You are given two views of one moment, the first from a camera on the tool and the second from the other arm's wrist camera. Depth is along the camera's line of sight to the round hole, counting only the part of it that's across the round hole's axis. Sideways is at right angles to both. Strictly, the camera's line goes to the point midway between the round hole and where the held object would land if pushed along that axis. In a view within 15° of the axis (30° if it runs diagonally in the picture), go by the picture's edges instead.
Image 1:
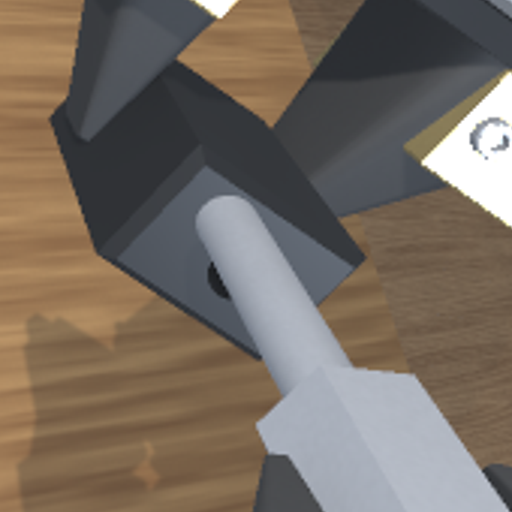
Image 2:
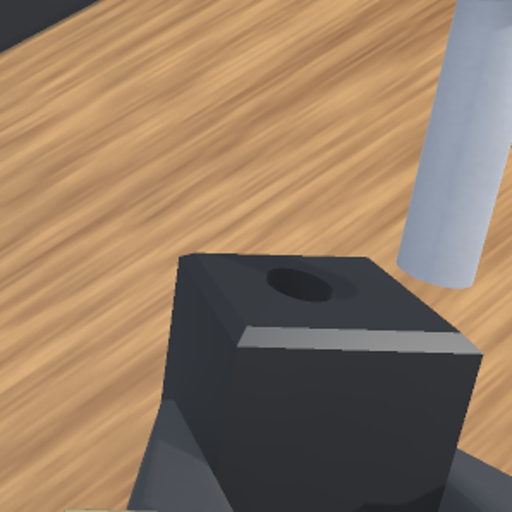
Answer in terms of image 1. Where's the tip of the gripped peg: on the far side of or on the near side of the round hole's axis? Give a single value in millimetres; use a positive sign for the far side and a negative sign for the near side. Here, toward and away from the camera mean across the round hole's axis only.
-12.7
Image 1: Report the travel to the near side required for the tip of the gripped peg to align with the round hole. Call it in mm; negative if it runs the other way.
-12.7
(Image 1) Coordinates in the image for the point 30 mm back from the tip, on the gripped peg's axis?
[337, 416]
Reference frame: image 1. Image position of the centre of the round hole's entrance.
[239, 274]
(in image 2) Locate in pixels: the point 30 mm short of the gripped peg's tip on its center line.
[498, 12]
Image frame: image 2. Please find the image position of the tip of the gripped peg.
[433, 271]
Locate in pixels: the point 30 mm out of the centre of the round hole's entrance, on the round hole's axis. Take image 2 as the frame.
[340, 58]
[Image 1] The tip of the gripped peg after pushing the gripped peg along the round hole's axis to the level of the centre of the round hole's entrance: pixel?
[209, 191]
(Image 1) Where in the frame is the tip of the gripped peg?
[226, 221]
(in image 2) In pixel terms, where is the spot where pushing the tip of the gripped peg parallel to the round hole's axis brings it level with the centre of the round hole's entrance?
[421, 318]
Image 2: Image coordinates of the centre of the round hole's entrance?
[298, 284]
